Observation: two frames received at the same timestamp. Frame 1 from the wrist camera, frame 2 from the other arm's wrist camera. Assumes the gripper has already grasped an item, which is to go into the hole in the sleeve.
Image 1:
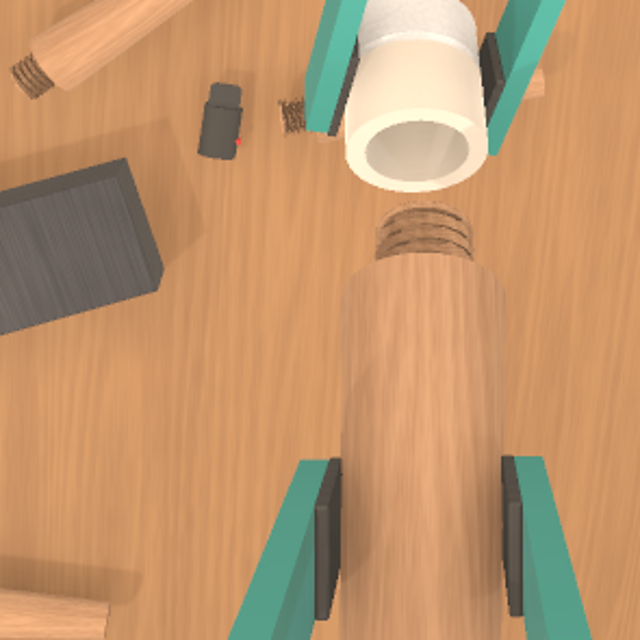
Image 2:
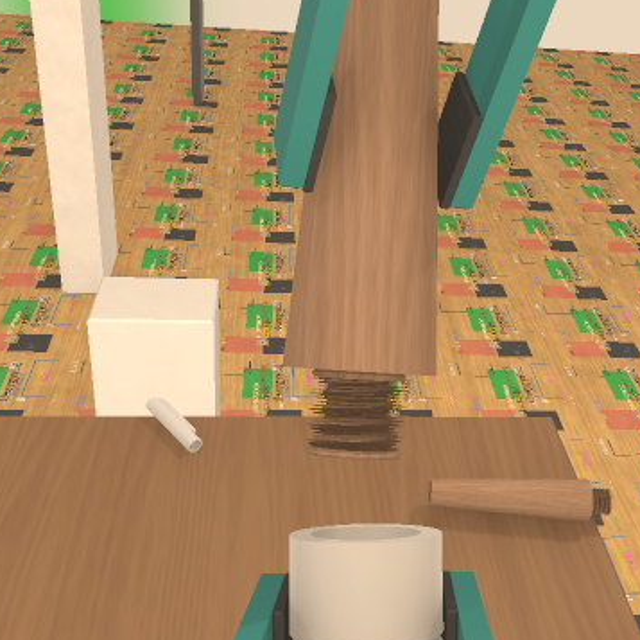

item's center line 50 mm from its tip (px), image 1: (421, 535)
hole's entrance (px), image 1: (417, 152)
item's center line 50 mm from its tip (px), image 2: (373, 151)

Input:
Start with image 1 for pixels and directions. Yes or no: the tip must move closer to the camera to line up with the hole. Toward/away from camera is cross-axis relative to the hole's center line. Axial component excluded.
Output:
yes

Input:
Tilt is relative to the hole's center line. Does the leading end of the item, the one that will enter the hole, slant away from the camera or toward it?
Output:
away
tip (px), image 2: (354, 455)
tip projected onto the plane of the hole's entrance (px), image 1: (421, 168)

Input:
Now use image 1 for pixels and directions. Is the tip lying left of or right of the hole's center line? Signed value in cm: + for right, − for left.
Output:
0.05
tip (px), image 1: (424, 227)
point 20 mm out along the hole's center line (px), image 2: (364, 403)
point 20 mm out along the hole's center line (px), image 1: (423, 256)
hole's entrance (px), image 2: (365, 532)
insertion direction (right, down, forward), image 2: [0.01, 0.99, -0.13]
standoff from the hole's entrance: 1.17 cm
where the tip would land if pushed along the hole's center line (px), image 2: (354, 529)

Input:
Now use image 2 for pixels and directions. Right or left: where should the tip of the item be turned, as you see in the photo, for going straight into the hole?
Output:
right

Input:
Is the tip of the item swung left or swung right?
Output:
It's swung left.
